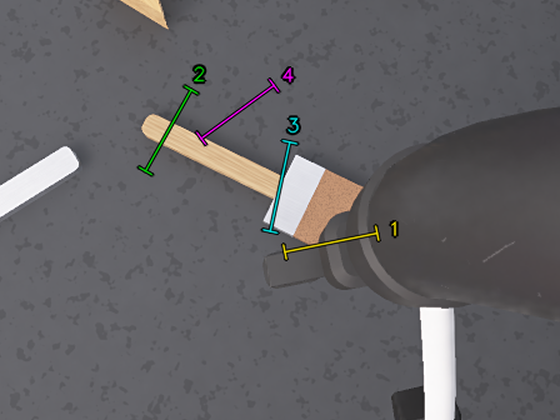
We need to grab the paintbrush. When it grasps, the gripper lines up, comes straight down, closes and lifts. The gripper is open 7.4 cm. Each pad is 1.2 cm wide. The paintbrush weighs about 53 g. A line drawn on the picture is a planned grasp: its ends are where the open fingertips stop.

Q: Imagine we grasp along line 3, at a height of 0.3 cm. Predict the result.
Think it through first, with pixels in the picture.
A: Open fingertips: (270, 231) and (289, 142)
Way in: clear.
The fingers overlap it by 1.0 cm from their tips.
Width at the pads: 4.3 cm
Once gripped, the pads press on it about 15° from head-on.
Weight: about 53 g
Center of mass: (279, 188), 0.6 cm horizontally from the middle of where it's gripped
The pads can hold that.
Answer: It's held firmly, and lifts cleanly.
